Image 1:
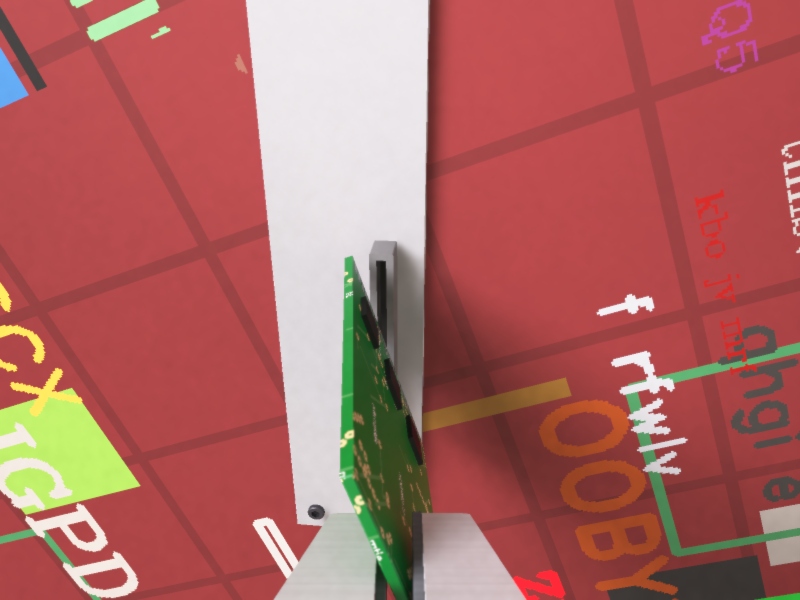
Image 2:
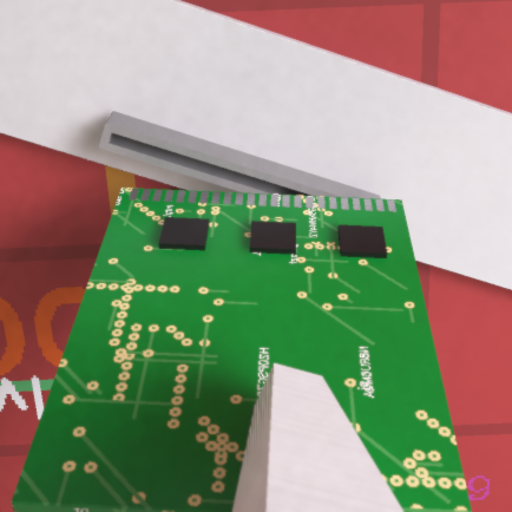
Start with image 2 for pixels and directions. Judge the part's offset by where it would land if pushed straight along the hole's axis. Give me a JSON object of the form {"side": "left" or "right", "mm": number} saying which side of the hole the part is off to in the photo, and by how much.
{"side": "right", "mm": 2.8}

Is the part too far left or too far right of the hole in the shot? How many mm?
Right, 2.8 mm

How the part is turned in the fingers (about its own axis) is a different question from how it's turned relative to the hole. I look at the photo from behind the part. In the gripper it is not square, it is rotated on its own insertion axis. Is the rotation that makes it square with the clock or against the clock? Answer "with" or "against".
with

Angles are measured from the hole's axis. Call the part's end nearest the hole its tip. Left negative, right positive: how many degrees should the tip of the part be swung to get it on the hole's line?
-3°

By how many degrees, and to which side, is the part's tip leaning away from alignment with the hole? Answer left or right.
3 degrees, right

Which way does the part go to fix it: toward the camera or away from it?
Toward the camera, 2.2 mm.

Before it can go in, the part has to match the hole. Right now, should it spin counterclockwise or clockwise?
clockwise

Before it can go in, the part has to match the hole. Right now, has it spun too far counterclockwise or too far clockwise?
counterclockwise

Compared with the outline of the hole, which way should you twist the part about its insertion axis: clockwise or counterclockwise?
Twist it clockwise.

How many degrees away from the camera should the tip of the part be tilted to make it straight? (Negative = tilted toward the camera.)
10°
